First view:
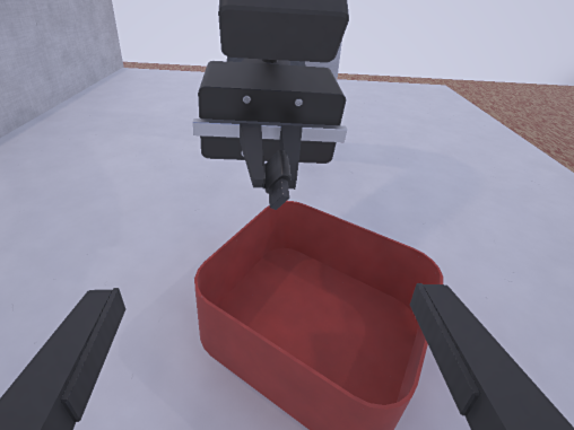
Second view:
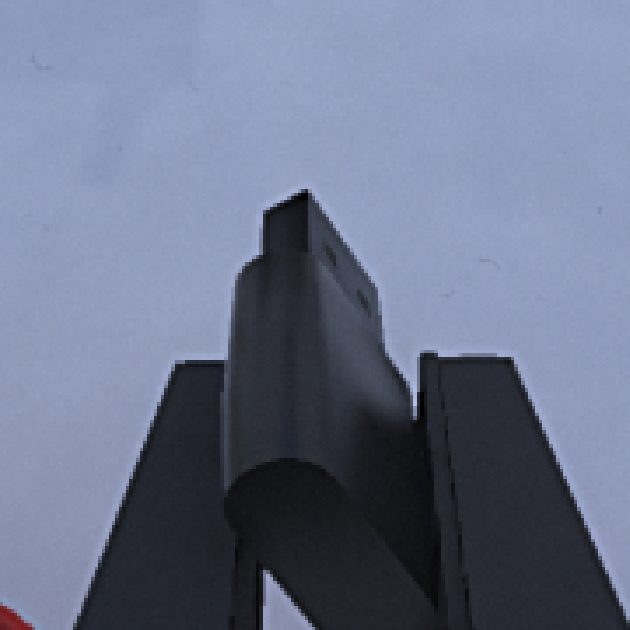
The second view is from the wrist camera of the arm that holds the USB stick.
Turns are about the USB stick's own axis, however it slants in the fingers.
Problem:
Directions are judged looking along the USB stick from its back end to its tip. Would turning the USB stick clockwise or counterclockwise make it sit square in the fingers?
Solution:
Clockwise
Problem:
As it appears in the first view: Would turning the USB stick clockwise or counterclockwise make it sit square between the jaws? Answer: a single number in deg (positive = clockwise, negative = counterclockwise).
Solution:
-30
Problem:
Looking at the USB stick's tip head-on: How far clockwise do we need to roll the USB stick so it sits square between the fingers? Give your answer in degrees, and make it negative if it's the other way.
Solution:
-30
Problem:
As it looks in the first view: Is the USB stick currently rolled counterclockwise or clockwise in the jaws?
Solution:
Clockwise
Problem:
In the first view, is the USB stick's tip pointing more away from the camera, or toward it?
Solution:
Toward
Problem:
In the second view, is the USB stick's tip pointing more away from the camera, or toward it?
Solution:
Away
